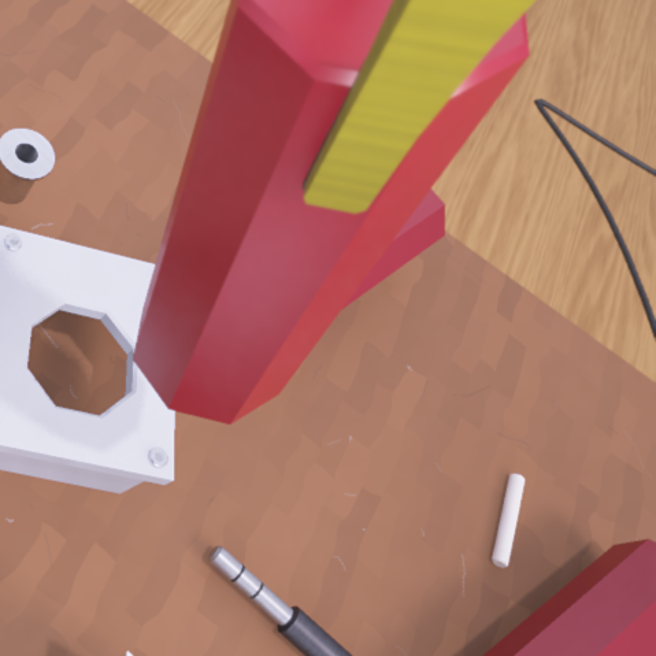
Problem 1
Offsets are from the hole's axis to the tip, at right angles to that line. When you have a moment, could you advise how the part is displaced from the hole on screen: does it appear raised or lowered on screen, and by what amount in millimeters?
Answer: Lowered, 20.3 mm
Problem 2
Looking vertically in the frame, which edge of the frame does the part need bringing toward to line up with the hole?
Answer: The top edge
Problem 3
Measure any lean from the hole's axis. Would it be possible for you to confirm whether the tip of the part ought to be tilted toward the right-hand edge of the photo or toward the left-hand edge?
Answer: It ought to be tilted toward the left-hand edge.
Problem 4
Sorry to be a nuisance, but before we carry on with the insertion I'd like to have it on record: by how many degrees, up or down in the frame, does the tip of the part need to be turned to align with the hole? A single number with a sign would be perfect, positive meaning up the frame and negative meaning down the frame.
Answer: +3°
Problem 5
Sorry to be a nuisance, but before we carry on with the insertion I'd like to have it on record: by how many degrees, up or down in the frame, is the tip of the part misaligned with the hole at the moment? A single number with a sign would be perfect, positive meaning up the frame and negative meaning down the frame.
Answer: -3°
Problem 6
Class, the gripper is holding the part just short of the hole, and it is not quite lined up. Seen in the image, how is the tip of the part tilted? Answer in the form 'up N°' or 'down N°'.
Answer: down 3°
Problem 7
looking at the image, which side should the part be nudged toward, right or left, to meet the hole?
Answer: left
